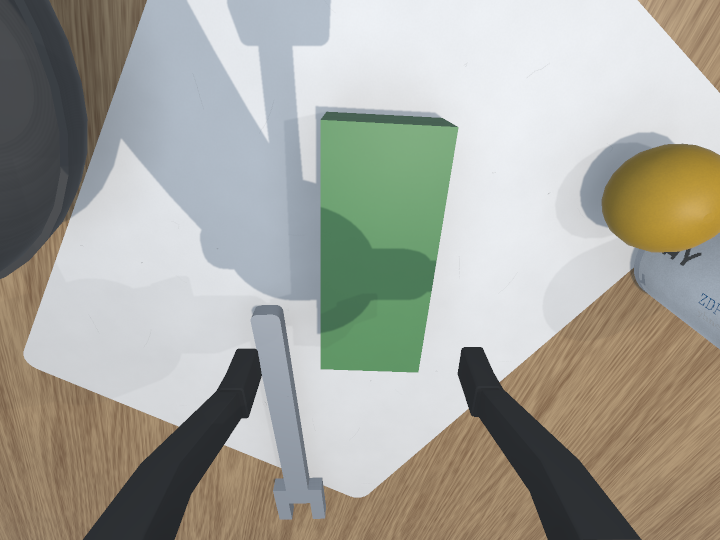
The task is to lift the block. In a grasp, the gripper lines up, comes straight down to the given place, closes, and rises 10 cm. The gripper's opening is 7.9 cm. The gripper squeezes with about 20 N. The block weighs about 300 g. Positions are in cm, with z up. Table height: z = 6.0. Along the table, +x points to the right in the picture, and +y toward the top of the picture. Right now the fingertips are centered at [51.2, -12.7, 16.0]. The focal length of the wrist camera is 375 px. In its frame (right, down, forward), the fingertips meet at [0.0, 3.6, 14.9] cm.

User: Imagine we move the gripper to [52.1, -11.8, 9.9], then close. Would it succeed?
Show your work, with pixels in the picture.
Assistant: Open fingertips: [302, 269] and [451, 268]
Their height above the table: 3.9 cm
Way in: clear.
Between the pads: nothing. They close 0.2 cm short of it.
Answer: No

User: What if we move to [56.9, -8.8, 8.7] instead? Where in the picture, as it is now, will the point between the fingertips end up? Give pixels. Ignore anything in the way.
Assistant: [469, 206]

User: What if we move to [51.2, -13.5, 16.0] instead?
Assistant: [359, 376]
